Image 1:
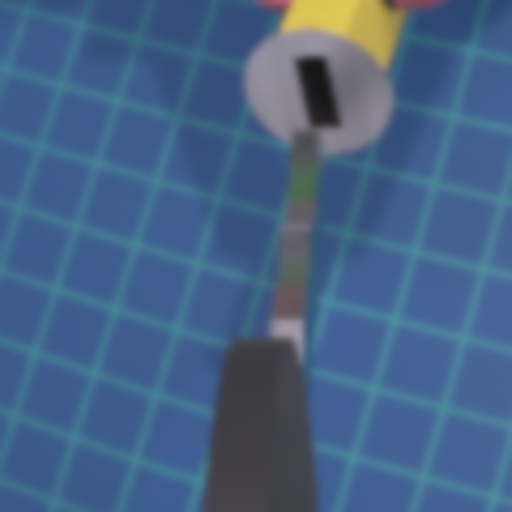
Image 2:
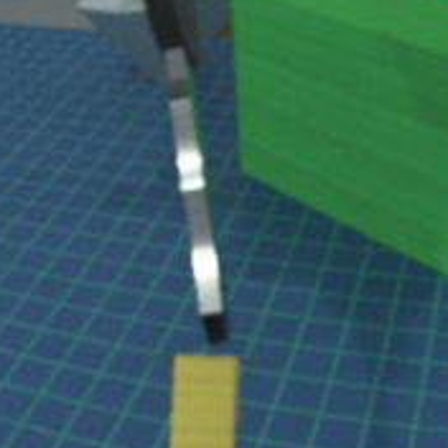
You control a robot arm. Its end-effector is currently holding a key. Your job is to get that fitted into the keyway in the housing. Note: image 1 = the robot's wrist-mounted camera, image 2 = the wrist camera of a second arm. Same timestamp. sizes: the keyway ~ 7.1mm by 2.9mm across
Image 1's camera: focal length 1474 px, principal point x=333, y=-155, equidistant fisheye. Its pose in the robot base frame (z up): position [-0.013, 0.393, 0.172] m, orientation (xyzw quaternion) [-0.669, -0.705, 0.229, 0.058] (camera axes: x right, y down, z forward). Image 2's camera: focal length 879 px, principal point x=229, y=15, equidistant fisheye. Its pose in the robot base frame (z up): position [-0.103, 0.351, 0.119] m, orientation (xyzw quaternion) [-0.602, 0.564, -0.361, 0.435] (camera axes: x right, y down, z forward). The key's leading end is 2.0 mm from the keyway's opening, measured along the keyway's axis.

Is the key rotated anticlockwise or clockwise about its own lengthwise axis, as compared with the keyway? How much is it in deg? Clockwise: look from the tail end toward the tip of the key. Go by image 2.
clockwise, 5.9 degrees

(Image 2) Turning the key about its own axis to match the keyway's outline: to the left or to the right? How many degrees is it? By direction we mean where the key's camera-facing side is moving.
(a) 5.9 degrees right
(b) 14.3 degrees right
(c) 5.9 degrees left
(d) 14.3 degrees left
a

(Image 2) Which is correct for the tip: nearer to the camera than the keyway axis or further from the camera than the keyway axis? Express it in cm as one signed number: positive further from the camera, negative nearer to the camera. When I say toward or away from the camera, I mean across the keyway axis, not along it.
0.32

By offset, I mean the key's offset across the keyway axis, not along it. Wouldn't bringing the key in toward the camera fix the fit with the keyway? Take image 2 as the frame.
Yes

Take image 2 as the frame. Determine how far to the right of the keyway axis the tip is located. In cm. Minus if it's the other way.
0.10

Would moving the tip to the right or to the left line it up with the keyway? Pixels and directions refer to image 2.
left

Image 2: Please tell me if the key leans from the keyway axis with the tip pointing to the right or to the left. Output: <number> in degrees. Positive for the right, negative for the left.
11.1

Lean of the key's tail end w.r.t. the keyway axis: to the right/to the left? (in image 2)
left

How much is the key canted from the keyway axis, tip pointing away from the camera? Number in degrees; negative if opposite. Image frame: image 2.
0.2

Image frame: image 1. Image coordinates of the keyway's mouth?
x=318, y=92

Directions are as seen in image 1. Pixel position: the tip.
x=310, y=139

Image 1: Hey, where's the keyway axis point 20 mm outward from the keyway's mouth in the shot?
x=253, y=249

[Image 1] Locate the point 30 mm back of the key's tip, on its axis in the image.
x=287, y=393

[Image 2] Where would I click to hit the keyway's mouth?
x=209, y=360

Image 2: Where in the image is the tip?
x=219, y=343

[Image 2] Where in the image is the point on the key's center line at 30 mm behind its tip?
x=180, y=76

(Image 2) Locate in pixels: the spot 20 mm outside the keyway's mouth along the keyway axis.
x=218, y=168

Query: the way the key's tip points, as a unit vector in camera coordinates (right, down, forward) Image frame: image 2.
[0.15, 0.88, -0.44]

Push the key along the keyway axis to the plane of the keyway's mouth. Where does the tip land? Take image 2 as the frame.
x=218, y=363

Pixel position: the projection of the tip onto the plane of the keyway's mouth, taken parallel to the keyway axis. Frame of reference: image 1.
x=316, y=124

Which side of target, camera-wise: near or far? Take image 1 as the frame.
Far.

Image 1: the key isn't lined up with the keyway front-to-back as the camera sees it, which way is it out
back, away from the camera
